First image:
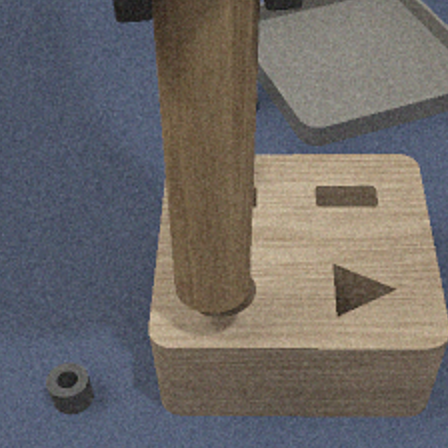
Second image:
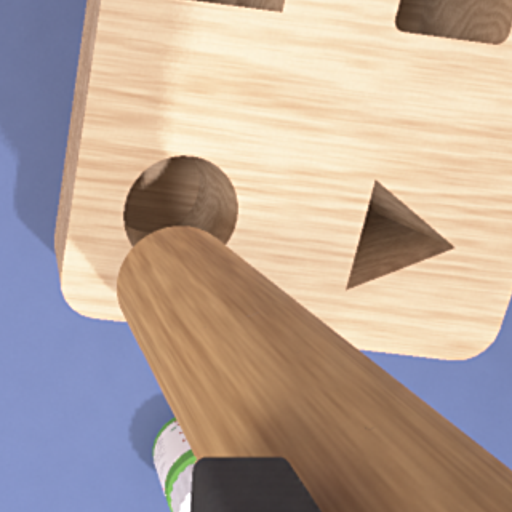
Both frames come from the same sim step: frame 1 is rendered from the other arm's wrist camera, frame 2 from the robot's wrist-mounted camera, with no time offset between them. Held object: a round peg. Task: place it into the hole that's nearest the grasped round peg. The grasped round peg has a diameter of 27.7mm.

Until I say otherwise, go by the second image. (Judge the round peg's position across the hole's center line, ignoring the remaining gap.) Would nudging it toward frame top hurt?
No

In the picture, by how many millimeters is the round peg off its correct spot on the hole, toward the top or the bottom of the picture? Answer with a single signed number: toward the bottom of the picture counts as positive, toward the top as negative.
+13 mm

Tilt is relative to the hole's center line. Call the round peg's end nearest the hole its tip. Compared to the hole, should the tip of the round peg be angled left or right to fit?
Right.

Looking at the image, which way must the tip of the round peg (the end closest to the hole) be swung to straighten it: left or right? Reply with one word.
right

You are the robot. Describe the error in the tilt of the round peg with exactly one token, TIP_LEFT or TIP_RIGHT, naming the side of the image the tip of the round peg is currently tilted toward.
TIP_LEFT

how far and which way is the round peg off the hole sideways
4 mm left

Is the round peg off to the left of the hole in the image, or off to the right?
It's off to the left.

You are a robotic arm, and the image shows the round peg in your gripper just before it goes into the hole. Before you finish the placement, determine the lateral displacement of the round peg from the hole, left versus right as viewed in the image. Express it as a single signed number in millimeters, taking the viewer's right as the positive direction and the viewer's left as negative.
-4 mm
